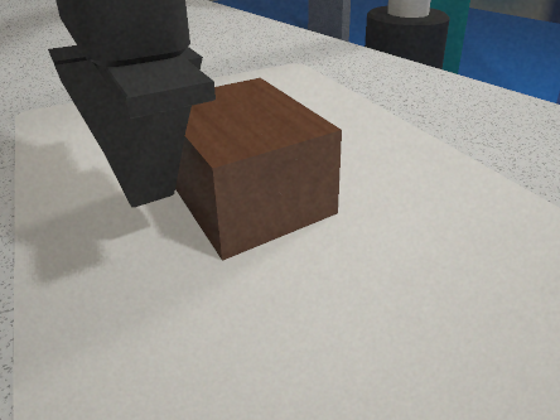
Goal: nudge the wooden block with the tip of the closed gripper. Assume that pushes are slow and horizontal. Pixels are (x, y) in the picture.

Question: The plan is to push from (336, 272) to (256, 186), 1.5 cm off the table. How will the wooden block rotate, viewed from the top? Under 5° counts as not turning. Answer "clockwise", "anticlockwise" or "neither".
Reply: neither
